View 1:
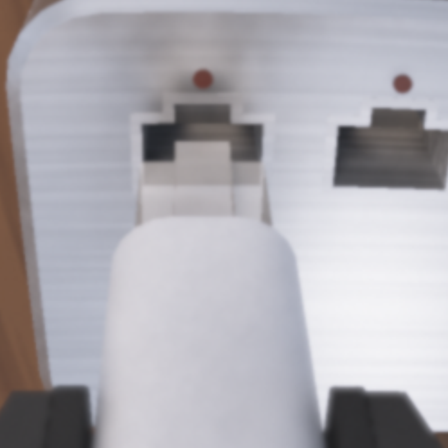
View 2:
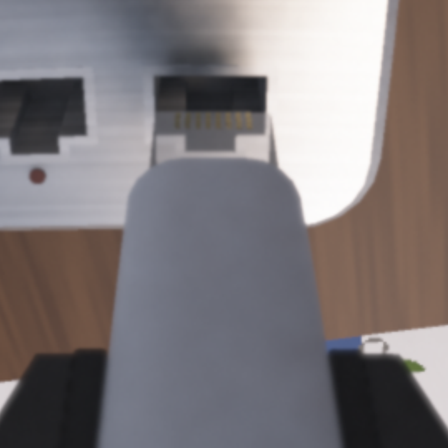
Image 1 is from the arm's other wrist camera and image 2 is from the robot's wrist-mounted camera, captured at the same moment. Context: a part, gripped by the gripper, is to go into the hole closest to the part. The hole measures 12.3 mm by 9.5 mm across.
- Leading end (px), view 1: [201, 190]
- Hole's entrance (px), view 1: [202, 154]
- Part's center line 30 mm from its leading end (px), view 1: [206, 397]
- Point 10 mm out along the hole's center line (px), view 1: [203, 202]
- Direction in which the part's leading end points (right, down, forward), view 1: [0.00, -0.68, 0.73]
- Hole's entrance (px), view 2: [210, 105]
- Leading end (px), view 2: [212, 139]
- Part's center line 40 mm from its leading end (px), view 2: [218, 419]
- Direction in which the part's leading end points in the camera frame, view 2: [0.00, -0.68, 0.73]
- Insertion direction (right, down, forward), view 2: [0.00, -0.68, 0.73]
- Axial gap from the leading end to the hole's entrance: 8 mm
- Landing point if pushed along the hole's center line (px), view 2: [211, 106]
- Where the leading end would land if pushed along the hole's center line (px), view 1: [201, 153]
